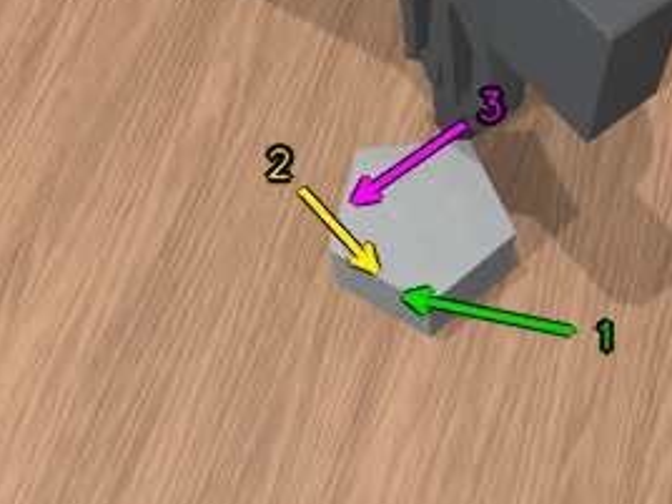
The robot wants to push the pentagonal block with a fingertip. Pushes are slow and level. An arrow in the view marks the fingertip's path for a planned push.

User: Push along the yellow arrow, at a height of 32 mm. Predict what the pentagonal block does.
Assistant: It slides, and turns counterclockwise by about 35° (seen from above).
